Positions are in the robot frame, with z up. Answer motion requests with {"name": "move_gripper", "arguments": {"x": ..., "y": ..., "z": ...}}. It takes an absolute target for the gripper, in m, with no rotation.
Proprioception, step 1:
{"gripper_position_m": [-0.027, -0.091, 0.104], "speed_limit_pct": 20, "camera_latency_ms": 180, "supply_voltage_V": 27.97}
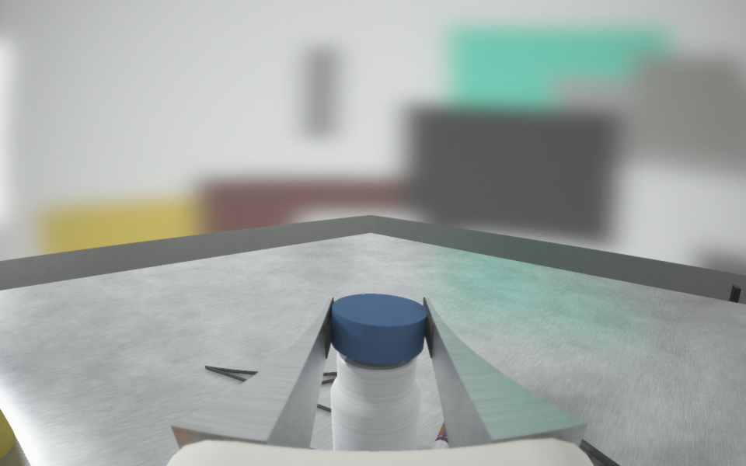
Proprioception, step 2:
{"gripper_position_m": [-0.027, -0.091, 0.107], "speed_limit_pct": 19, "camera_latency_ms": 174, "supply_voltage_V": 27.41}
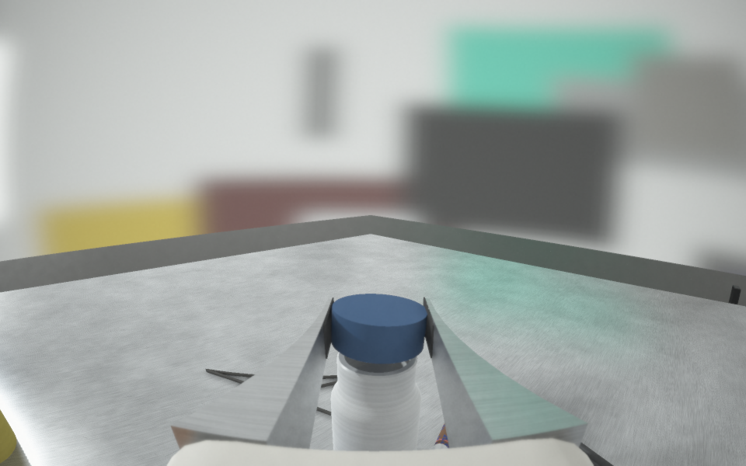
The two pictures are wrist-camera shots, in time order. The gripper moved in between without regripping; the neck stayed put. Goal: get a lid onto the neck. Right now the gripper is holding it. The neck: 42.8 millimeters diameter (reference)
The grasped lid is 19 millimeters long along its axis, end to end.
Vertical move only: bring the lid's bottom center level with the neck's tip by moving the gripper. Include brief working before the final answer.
Now at [-0.027, -0.091, 0.107]
Move by [0.000, 0.000, -0.008]
x: -0.027 + 0.000 = -0.027
y: -0.091 + 0.000 = -0.091
z: 0.107 - 0.008 = 0.099
Answer: {"name": "move_gripper", "arguments": {"x": -0.027, "y": -0.091, "z": 0.099}}
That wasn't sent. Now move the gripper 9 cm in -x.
{"name": "move_gripper", "arguments": {"x": -0.117, "y": -0.091, "z": 0.107}}
